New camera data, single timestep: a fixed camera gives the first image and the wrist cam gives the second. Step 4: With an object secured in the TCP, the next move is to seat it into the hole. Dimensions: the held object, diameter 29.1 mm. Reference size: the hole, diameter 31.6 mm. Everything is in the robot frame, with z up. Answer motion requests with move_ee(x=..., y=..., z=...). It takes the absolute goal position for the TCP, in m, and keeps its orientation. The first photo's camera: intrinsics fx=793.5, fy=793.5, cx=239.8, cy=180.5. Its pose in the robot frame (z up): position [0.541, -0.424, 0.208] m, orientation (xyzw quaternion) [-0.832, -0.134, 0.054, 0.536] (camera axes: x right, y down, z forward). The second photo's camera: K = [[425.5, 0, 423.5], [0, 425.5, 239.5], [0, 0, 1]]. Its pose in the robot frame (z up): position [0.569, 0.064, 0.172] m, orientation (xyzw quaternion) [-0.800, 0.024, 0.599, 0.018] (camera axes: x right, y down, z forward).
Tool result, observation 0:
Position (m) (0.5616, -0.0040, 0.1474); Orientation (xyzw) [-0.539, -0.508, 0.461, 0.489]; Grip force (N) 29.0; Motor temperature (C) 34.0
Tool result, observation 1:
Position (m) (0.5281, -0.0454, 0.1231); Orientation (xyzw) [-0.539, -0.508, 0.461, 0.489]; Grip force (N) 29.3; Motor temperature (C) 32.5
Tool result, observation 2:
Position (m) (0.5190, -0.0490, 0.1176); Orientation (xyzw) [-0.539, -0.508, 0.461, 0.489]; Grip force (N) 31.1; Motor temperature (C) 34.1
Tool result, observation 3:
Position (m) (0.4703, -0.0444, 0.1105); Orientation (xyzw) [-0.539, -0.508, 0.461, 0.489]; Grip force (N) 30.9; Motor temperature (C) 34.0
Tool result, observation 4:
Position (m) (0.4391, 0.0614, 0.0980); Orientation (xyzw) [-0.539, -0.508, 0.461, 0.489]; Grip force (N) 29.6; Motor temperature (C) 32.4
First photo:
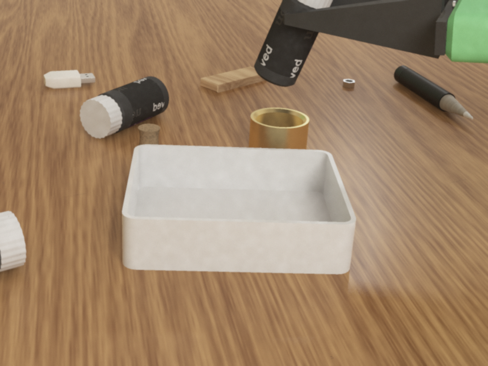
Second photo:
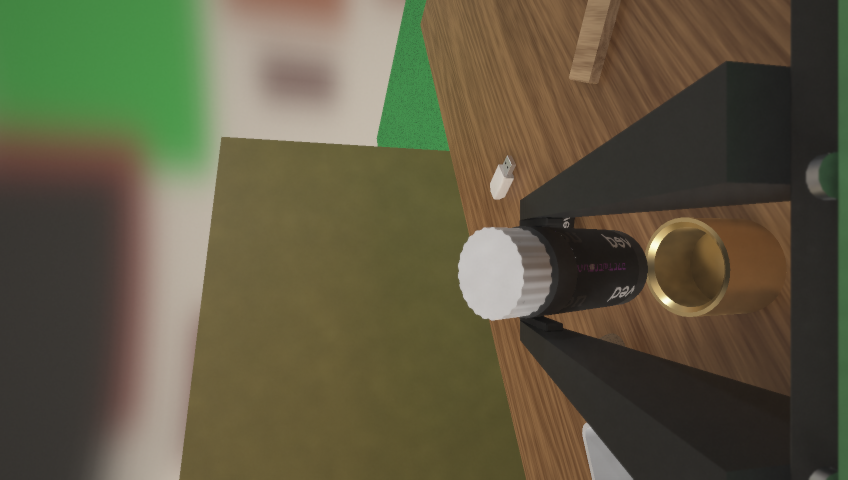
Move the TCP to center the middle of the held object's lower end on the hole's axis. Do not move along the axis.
move_ee(x=0.4455, y=0.0611, z=0.0980)
